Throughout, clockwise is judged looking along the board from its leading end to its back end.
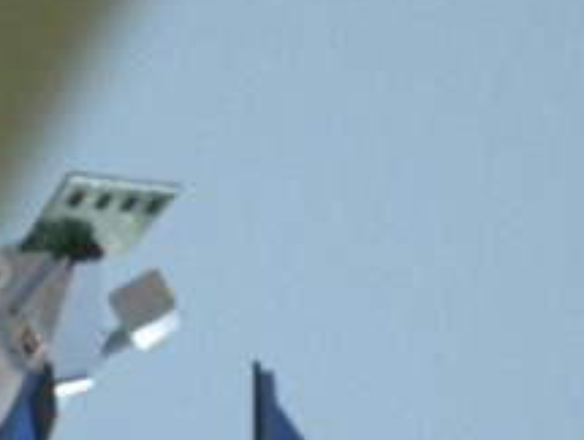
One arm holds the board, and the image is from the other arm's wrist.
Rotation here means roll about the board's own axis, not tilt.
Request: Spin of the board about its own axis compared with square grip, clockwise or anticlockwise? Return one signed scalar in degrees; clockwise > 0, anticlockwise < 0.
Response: 6.5
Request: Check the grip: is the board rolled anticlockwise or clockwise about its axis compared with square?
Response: clockwise
